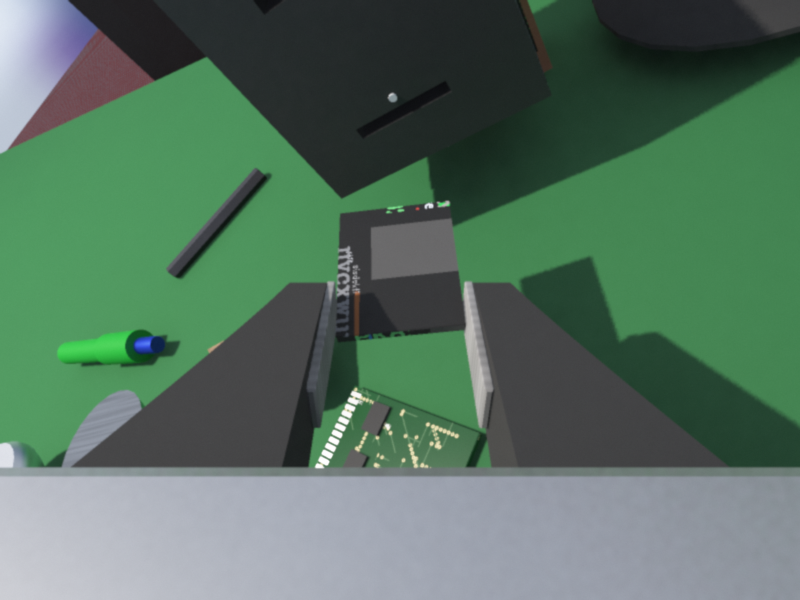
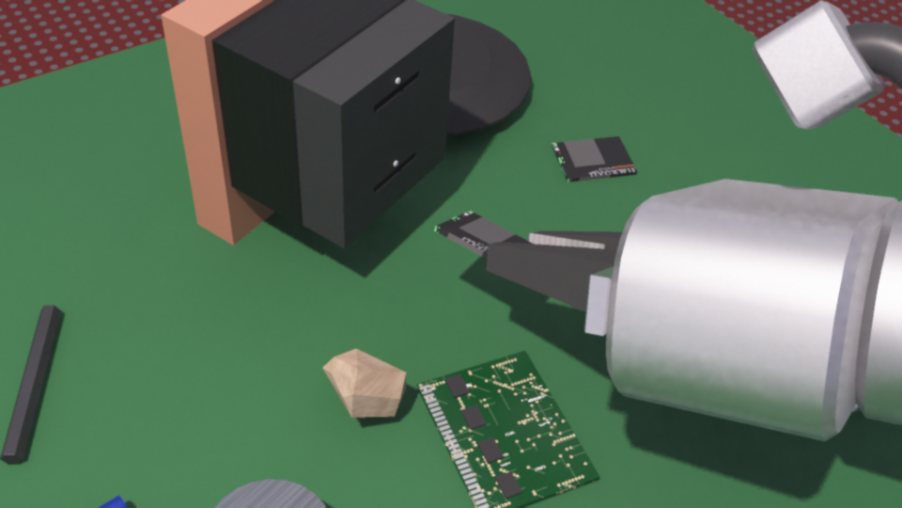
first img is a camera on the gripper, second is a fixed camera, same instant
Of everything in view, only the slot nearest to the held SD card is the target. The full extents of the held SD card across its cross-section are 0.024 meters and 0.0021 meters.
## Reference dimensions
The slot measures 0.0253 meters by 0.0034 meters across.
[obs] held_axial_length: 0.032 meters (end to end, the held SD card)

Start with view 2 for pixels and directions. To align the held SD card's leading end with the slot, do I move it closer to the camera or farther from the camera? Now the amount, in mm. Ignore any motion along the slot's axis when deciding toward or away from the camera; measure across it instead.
1.3 mm farther

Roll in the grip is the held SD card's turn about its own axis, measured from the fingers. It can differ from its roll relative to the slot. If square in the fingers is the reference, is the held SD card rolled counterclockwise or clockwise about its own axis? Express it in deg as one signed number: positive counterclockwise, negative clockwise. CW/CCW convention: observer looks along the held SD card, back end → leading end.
6.8

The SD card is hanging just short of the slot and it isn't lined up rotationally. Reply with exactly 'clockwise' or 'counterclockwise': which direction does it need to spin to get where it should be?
counterclockwise

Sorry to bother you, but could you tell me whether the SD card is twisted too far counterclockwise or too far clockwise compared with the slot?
Clockwise

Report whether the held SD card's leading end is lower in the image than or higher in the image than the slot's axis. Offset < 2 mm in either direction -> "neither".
Lower

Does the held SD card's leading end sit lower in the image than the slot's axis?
Yes

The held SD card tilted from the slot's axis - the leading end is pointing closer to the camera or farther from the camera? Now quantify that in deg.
0.0°
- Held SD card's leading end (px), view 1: [394, 209]
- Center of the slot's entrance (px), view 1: [402, 111]
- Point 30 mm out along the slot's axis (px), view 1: [408, 197]
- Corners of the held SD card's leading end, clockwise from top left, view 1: [339, 212], [448, 200], [449, 207], [341, 219]
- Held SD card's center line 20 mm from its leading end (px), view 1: [398, 282]
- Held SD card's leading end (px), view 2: [452, 220]
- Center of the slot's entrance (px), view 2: [395, 172]
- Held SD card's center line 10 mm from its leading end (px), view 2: [476, 232]
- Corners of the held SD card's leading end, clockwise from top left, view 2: [435, 225], [469, 210], [468, 215], [434, 230]
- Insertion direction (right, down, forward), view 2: [-0.82, -0.45, 0.36]
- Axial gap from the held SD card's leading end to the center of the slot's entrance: 28.8 mm
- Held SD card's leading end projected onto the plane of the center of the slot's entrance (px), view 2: [386, 185]
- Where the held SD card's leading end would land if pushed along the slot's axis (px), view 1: [390, 128]
